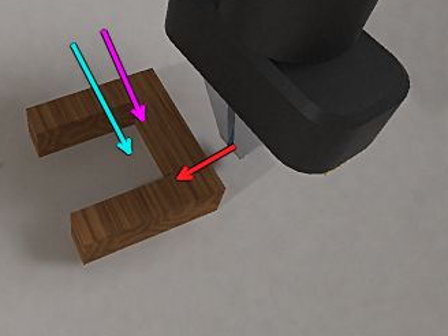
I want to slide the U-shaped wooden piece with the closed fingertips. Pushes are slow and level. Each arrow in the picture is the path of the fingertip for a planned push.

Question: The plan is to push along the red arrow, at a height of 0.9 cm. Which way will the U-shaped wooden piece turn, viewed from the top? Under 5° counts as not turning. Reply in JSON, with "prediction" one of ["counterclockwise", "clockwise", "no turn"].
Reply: {"prediction": "clockwise"}
